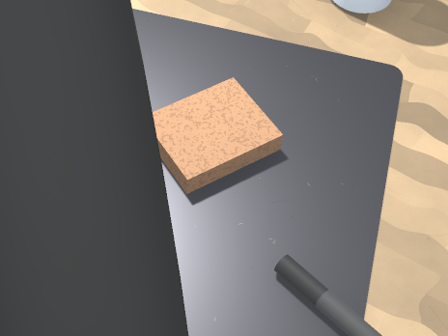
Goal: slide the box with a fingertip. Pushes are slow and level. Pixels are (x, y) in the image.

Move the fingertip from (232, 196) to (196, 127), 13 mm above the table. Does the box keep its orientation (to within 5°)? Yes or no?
No
